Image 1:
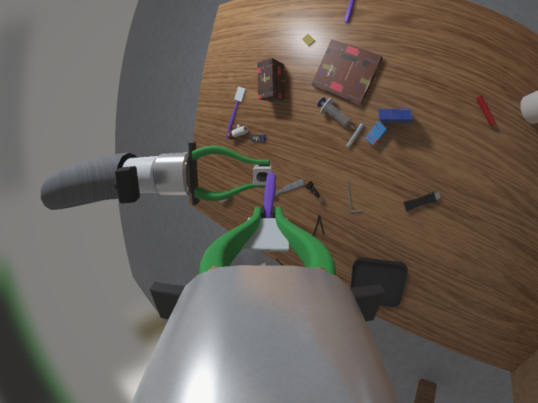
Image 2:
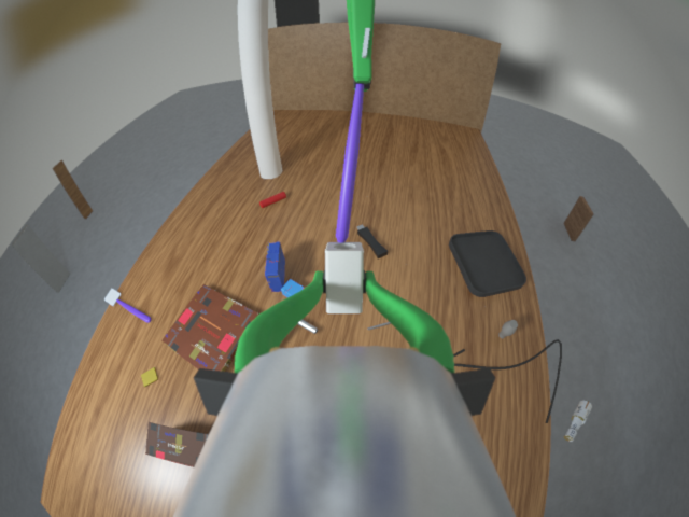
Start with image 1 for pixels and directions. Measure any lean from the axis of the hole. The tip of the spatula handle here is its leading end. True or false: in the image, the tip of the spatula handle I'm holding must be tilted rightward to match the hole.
False

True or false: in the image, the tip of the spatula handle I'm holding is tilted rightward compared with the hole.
True

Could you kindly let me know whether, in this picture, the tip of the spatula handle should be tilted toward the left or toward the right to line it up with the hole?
The tip should be tilted toward the left.

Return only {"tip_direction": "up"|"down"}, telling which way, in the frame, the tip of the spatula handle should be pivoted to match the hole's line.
{"tip_direction": "down"}

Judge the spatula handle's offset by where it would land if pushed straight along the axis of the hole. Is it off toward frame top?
Yes

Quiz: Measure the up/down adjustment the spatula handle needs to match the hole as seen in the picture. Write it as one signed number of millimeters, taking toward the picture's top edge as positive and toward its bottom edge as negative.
-2 mm

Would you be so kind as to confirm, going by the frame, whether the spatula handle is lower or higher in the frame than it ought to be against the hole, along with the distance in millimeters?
Higher, 2 mm

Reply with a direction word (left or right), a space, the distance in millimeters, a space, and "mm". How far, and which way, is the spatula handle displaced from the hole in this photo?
right 12 mm
